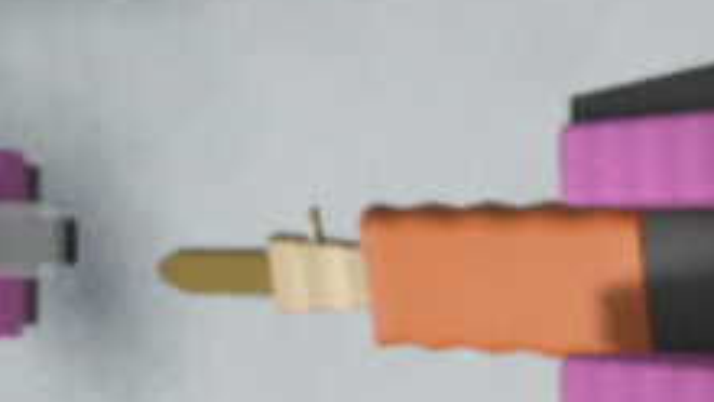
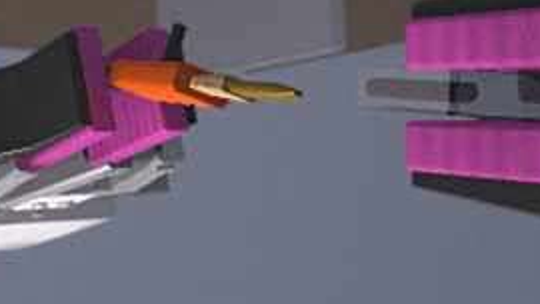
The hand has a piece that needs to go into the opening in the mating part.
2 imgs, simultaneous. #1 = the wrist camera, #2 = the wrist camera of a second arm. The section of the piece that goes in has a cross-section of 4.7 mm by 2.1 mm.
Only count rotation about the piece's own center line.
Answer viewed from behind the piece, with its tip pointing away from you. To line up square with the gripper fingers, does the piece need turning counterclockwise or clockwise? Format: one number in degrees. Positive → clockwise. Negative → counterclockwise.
+17
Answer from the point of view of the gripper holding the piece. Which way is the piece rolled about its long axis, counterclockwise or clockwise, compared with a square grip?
Counterclockwise
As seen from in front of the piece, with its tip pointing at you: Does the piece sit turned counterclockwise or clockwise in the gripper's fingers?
Clockwise
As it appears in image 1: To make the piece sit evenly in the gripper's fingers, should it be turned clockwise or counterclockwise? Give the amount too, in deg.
Clockwise, 17°
